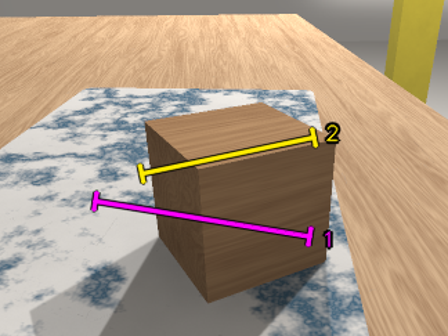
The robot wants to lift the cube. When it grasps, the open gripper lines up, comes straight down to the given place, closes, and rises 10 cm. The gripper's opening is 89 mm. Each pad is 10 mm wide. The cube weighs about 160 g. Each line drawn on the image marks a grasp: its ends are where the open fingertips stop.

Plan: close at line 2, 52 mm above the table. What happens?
It's held firmly, and lifts cleanly.
